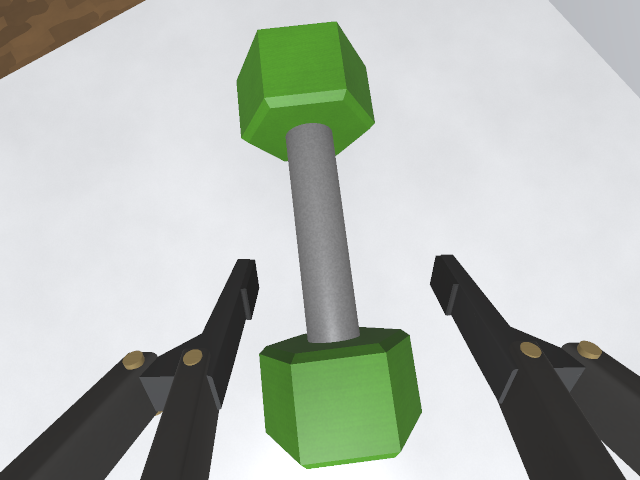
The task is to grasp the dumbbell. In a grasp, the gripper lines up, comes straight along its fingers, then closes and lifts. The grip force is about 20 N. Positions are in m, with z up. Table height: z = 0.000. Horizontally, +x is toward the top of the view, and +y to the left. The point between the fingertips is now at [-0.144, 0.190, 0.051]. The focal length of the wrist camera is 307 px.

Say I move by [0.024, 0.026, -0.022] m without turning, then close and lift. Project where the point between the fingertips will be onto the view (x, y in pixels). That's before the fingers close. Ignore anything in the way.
[286, 226]

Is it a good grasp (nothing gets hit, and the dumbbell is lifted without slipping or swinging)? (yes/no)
yes
